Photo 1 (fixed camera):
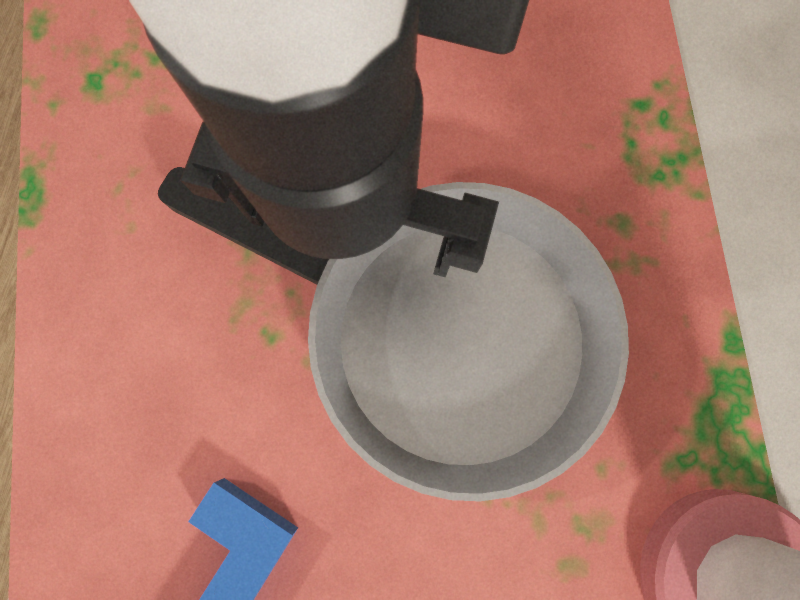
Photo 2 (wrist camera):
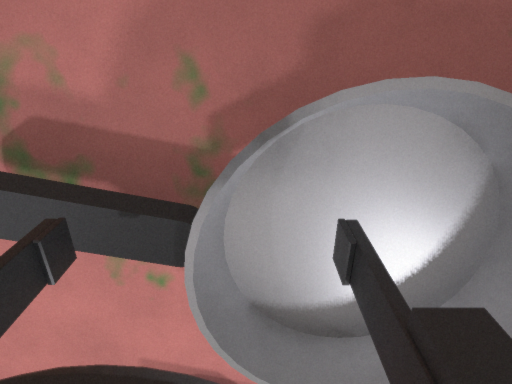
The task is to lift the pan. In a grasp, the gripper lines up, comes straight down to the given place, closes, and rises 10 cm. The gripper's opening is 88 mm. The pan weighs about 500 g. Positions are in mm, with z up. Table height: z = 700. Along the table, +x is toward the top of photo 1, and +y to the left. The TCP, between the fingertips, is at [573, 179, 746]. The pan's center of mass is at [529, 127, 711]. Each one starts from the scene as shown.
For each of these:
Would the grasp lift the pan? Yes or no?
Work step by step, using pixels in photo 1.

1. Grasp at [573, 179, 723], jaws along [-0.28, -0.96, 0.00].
Open fingertips: [277, 226] and [434, 270]
Their height above the table: 23 mm
Way in: a finger hits the pan at [276, 214].
Answer: No

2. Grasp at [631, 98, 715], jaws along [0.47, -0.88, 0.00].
Open fingertips: [432, 187] and [566, 120]
Their height above the table: 15 mm
Way in: a finger hits the pan at [440, 186].
Answer: No
